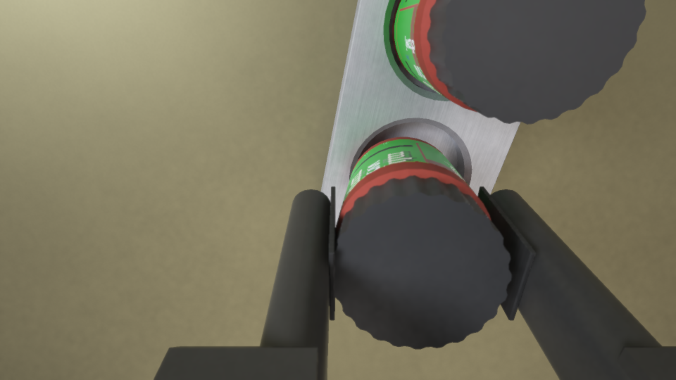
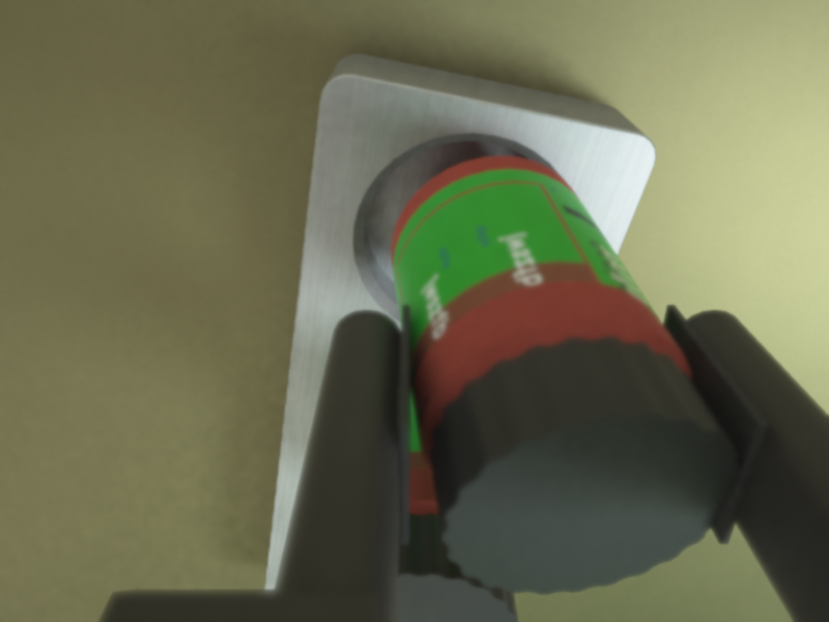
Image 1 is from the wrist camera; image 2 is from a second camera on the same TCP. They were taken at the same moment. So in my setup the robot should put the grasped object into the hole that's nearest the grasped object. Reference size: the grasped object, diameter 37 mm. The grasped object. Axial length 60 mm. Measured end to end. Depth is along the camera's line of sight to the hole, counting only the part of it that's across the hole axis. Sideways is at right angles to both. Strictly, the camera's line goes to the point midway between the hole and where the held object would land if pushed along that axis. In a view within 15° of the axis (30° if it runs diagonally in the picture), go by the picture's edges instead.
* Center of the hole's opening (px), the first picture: (410, 178)
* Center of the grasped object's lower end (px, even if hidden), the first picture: (401, 187)
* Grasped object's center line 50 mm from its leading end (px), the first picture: (413, 252)
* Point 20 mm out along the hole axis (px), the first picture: (421, 203)
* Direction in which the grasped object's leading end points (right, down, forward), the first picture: [0.11, -0.30, 0.95]
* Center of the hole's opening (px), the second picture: (465, 245)
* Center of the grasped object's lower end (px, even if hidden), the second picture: (486, 241)
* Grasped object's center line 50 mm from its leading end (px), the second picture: (564, 447)
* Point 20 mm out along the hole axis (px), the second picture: (474, 296)
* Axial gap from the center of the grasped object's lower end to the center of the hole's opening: 2.9 mm
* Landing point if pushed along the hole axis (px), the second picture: (484, 235)
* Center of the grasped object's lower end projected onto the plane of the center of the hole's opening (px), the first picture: (399, 183)
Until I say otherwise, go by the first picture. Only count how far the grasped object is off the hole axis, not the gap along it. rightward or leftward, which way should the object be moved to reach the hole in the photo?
rightward
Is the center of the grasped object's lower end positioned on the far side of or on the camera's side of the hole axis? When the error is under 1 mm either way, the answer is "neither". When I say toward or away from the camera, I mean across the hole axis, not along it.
neither
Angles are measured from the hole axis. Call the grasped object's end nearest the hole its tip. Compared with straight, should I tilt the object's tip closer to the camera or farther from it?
Closer to the camera.
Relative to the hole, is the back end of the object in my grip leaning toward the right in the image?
No
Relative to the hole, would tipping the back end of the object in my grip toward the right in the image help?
Yes
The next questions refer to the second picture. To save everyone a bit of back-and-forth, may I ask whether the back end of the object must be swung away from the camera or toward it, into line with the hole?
Toward
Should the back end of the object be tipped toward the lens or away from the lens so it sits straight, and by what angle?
Toward the lens, 8.2°
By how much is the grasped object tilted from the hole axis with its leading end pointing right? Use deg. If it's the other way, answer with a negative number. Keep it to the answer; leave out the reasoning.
-4.8
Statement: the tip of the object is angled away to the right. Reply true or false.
false
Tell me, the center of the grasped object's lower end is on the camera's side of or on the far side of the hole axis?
Camera's side
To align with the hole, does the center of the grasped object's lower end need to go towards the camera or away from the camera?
Away
